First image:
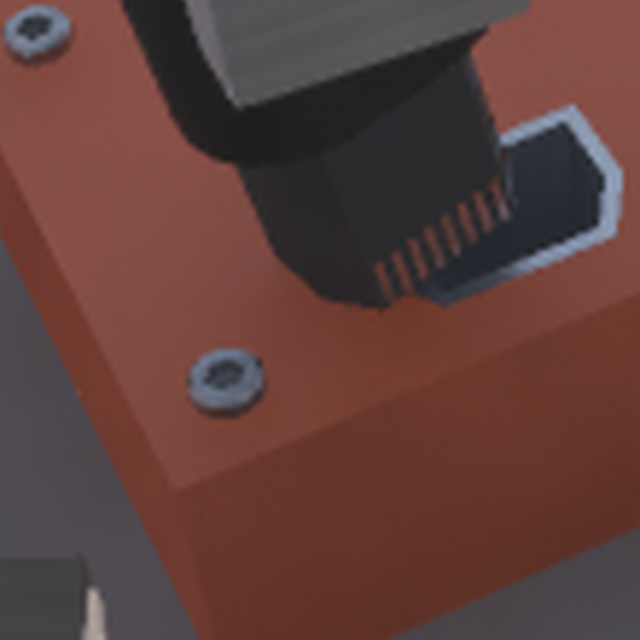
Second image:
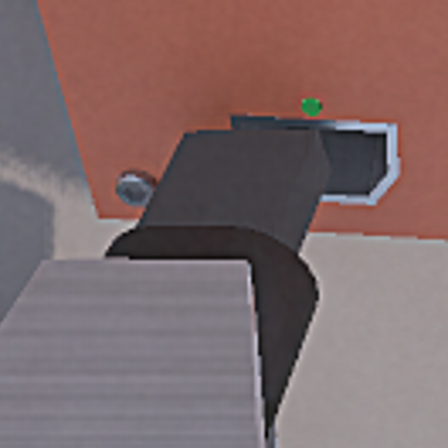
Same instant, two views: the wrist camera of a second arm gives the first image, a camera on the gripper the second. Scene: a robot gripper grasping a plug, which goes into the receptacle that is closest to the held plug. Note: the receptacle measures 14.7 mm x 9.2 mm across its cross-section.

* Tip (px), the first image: (408, 225)
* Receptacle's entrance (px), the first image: (491, 211)
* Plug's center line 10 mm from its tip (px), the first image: (366, 116)
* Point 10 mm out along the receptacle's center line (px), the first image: (474, 96)
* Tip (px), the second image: (264, 162)
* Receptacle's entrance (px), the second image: (317, 161)
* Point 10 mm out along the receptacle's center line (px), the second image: (302, 231)
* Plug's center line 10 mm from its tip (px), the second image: (234, 230)
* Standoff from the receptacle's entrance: 1 mm
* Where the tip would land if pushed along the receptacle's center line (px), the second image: (266, 154)
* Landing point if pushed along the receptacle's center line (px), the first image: (411, 238)
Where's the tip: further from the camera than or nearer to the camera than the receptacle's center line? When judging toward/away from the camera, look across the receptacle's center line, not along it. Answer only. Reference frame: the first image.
Nearer
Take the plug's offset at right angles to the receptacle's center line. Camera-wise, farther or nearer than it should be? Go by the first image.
Nearer
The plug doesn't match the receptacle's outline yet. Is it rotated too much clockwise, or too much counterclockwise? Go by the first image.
It's rotated too much counterclockwise.
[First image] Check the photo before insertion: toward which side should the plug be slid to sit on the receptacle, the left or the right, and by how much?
The right, 5 mm
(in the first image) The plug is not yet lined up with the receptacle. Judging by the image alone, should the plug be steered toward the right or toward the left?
Toward the right
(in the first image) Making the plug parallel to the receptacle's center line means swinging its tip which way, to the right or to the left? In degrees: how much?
7° left
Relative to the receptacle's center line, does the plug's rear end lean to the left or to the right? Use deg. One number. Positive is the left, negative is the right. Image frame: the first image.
7
